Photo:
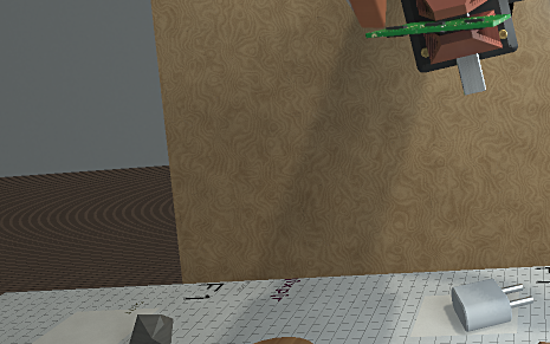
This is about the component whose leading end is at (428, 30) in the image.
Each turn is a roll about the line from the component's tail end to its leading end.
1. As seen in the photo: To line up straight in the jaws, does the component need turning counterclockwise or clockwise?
counterclockwise
